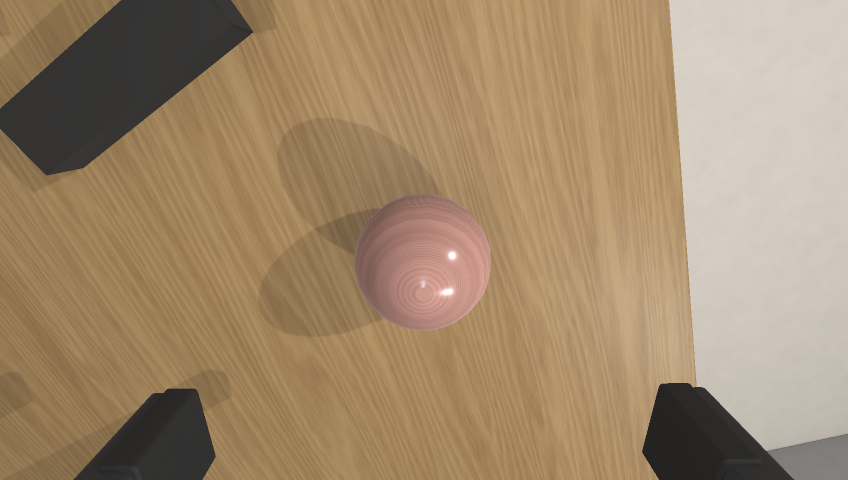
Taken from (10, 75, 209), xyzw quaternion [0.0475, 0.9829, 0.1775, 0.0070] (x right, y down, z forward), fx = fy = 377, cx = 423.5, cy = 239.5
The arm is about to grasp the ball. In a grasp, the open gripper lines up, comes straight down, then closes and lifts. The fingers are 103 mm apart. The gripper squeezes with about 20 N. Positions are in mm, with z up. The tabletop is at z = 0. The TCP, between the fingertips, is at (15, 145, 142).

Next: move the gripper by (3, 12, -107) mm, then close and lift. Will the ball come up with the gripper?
Yes.

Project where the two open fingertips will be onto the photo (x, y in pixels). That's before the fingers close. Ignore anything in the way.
(320, 273) and (521, 271)

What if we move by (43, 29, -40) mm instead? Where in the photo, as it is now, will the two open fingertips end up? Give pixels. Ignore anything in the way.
(174, 405) and (457, 402)

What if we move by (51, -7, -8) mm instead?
(21, 389) and (429, 385)

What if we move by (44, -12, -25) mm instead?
(93, 334) and (450, 330)

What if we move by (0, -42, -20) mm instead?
(201, 226) and (621, 221)

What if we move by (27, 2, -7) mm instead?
(124, 416) and (526, 411)

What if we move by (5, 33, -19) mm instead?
(255, 456) and (587, 453)
